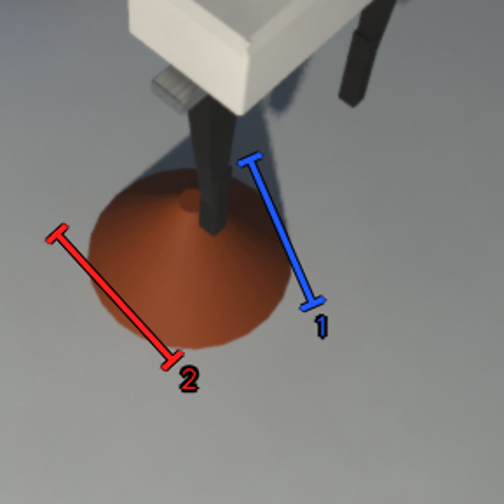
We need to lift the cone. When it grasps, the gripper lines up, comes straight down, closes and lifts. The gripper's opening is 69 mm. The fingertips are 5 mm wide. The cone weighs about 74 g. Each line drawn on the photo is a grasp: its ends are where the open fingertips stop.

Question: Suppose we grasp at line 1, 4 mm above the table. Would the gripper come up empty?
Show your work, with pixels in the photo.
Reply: Open fingertips: (249, 159) and (312, 303)
Way in: clear.
The fingers overlap it by 3 mm from their tips.
They meet a corner or a slope.
That's too steep for friction to hold.
Answer: Yes.
